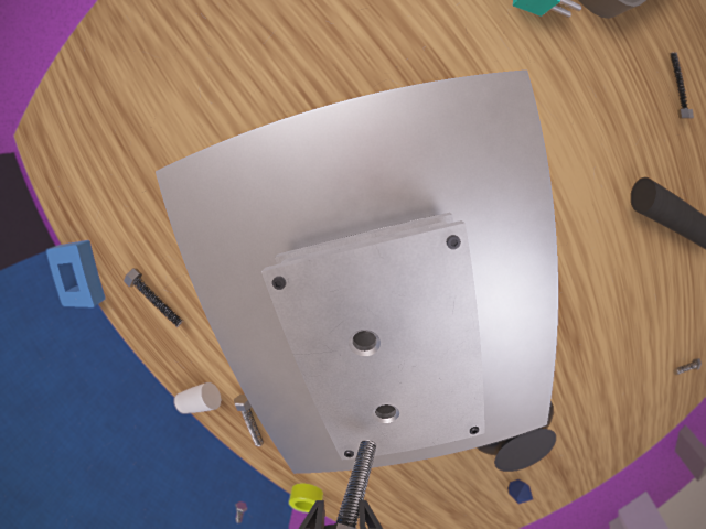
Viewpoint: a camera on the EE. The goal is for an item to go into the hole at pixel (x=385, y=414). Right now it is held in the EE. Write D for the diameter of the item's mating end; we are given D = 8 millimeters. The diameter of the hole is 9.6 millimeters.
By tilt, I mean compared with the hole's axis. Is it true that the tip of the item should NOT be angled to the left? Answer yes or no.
no

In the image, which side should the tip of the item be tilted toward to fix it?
Left

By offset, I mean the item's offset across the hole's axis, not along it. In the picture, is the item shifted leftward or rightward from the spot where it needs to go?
It's shifted leftward.

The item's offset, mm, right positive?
-7.9 mm

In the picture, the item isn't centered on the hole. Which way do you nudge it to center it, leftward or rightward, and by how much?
Rightward, 7.9 mm

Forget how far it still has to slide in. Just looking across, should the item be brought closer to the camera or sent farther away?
closer

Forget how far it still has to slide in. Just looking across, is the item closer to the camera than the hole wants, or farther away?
farther away

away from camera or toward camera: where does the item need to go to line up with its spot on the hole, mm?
toward camera, 12.4 mm
